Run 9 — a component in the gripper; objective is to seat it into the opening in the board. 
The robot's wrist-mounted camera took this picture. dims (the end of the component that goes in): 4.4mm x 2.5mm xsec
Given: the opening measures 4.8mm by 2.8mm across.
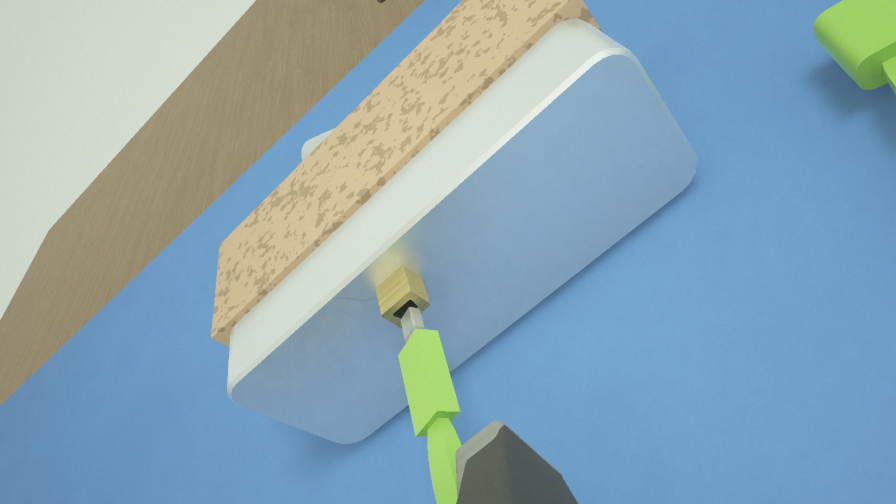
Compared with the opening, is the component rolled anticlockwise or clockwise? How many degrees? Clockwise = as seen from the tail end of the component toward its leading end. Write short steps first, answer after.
Across its leading end, its midline runs from (404, 313) to (416, 314)
Matched to the opening, that would run from (406, 311) to (414, 316)
So it's rolled about 25° anticlockwise
So: anticlockwise, 25 degrees
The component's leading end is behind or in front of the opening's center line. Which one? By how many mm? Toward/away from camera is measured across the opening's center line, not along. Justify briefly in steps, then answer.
Leading end at (410, 314), opening at (406, 310)
Gap along the axis ≈ 0.5 mm
Pushed straight in, it lands at (409, 312)
Its miss has a component of 3.3 px away from the viewer
Scale that way ≈ 3.76 px/mm
Offset = 3.3 / 3.76 = 0.9 mm
So: behind, 0.9 mm
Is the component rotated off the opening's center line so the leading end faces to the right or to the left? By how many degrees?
right, 2 degrees
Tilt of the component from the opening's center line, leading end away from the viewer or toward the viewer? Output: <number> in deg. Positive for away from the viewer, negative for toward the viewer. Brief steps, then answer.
If it were straight, the component would be seen about 46° from end-on
It's seen about 54° from end-on
Its tail end leans 54 - 46 = 8° away from the viewer, so its leading end points toward the viewer
So: -8
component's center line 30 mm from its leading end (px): (448, 469)
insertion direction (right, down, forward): [-0.25, -0.60, 0.76]
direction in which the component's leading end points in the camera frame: [-0.24, -0.72, 0.65]
